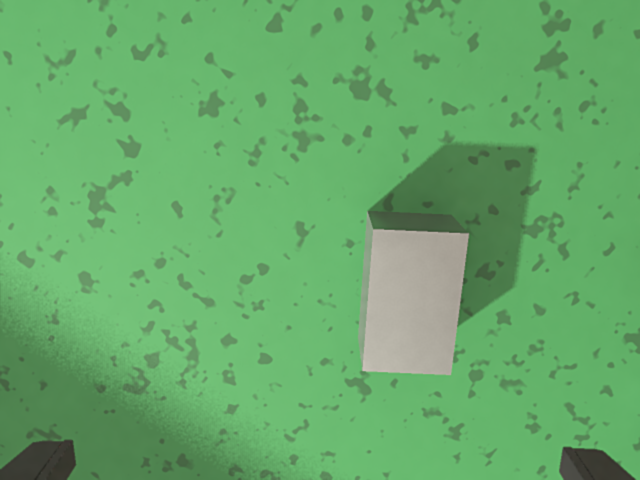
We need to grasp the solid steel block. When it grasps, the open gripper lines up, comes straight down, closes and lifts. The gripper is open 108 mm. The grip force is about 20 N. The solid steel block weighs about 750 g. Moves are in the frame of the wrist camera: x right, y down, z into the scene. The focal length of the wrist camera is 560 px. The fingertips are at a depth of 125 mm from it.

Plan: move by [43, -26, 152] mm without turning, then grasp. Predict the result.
It's held firmly, and lifts cleanly.

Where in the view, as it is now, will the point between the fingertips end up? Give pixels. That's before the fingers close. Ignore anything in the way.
[405, 284]

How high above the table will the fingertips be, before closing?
8 mm

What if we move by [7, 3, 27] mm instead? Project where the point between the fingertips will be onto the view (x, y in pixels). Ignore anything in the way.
[343, 429]

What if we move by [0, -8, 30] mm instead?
[318, 386]

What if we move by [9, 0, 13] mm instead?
[352, 434]

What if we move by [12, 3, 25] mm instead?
[361, 431]

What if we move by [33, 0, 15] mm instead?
[449, 431]

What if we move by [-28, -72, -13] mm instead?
[179, 120]
